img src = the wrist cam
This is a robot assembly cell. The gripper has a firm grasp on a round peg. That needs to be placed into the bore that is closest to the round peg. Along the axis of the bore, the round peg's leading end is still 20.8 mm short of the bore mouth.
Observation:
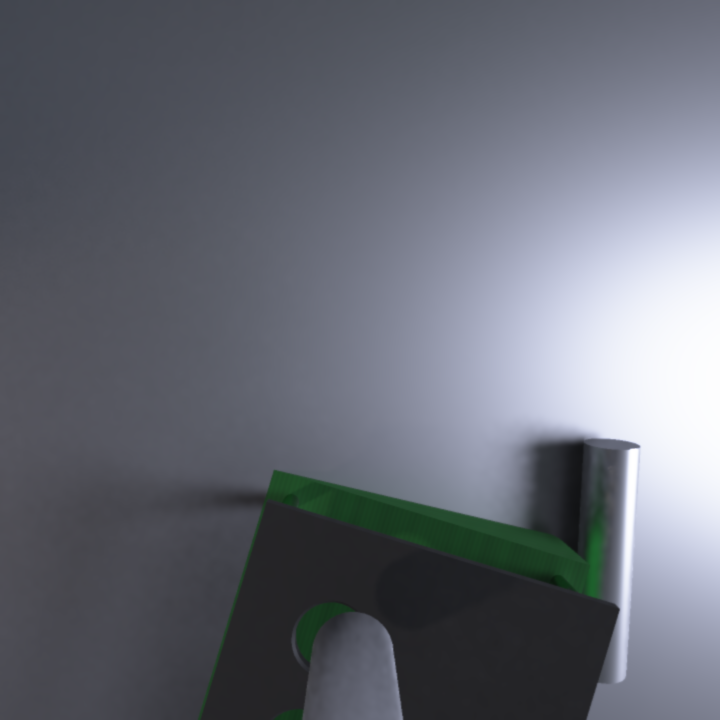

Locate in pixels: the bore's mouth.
(331, 640)
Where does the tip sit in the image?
(352, 652)
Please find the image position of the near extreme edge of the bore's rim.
(332, 603)
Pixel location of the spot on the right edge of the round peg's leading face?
(392, 653)
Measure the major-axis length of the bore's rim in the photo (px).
73
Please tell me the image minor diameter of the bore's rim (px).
72
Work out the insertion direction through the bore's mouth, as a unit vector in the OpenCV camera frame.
[-0.01, 0.00, 1.00]
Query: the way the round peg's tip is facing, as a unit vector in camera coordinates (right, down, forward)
[-0.01, 0.00, 1.00]
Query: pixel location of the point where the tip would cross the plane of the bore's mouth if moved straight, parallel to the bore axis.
(352, 620)
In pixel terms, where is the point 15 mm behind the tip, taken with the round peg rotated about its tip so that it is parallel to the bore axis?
(352, 680)
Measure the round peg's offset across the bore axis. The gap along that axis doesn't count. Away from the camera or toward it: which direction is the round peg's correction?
Away from the camera.
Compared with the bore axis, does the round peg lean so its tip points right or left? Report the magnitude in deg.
0.0°
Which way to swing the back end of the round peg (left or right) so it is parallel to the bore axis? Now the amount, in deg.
0.0°
